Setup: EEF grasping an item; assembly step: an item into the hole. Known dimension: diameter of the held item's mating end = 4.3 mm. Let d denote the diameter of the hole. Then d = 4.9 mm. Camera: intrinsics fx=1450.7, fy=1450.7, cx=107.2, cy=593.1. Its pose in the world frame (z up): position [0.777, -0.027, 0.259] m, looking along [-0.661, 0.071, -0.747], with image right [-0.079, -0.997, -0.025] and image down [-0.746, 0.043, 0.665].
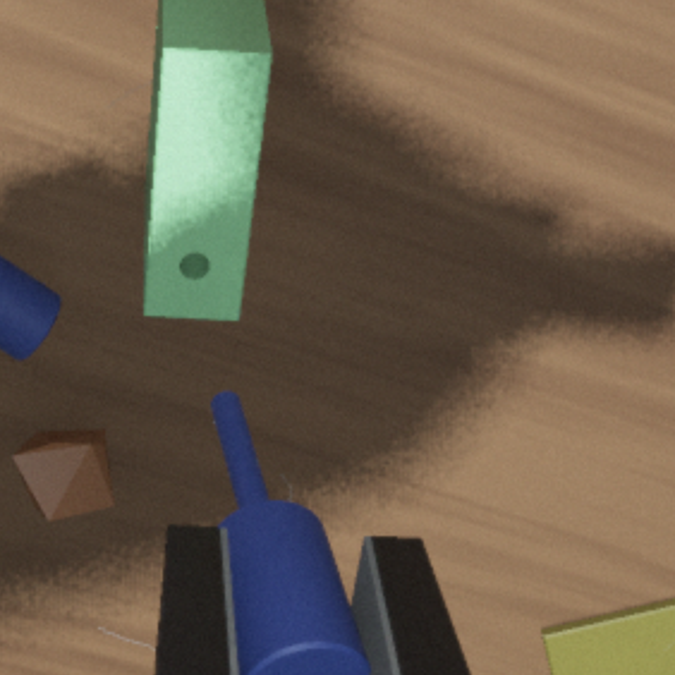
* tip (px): (225, 402)
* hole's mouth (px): (194, 266)
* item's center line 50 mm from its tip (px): (293, 646)
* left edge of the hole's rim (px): (179, 267)
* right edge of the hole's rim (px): (209, 265)
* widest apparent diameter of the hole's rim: 30 px
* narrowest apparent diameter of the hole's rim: 27 px
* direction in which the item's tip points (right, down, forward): [-0.10, -0.67, 0.73]
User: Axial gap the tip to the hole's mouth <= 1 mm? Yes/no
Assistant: no
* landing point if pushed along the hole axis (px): (216, 266)
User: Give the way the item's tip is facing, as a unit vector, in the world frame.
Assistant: [0.02, 0.13, -0.99]
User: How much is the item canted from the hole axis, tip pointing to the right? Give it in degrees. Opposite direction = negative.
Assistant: -7
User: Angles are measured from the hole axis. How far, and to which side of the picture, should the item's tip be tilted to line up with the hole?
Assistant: 7° to the right
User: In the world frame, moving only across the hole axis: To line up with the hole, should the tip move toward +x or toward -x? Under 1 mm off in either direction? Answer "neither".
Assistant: neither
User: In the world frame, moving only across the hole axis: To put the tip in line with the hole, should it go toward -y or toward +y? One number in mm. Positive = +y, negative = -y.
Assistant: +3.5
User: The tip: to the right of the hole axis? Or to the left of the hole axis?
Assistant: right
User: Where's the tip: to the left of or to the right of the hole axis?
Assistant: right
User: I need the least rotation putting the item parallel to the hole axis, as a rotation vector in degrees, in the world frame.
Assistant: [-7, 1, 0]
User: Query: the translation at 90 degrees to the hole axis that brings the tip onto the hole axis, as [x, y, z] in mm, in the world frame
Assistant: [0.4, 3.5, 0.0]
